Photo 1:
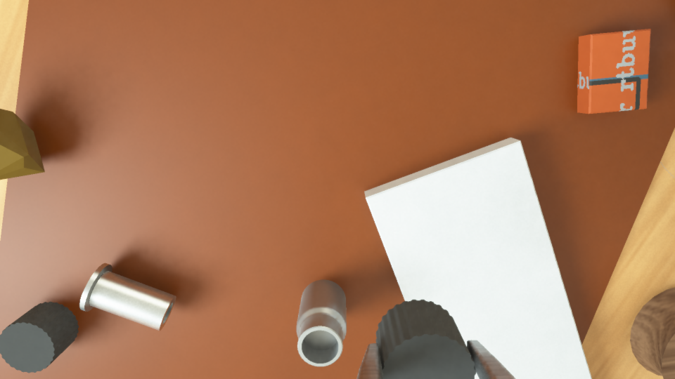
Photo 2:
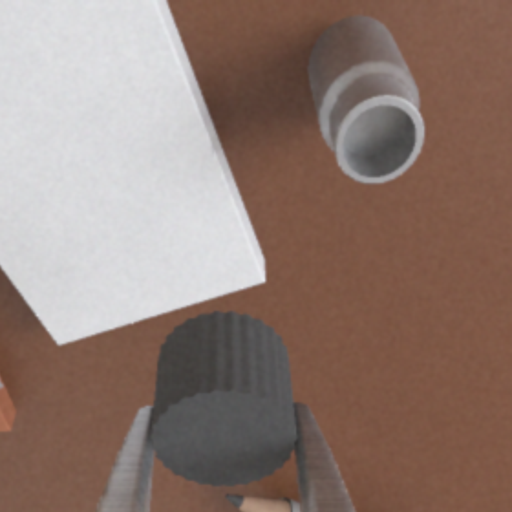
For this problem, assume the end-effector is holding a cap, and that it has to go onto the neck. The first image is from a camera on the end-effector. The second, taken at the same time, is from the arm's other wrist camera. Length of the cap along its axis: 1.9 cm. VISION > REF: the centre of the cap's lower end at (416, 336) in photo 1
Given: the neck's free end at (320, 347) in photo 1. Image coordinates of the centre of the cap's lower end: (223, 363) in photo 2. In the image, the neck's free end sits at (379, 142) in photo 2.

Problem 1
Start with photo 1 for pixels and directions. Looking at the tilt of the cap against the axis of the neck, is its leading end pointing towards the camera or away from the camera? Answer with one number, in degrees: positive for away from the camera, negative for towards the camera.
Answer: 0

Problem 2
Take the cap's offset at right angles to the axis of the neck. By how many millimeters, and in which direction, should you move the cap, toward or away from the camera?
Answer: 22.2 mm away from the camera

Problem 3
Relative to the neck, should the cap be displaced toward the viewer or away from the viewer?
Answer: Away from the viewer
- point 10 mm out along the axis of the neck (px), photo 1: (318, 362)
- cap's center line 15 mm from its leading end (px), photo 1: (425, 366)
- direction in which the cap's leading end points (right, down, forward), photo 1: [0.01, -0.22, 0.98]
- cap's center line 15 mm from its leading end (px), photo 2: (223, 423)
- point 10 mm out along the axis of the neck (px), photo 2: (388, 167)
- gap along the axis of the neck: 35.5 mm
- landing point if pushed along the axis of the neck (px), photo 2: (223, 254)
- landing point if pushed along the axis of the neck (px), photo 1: (401, 285)
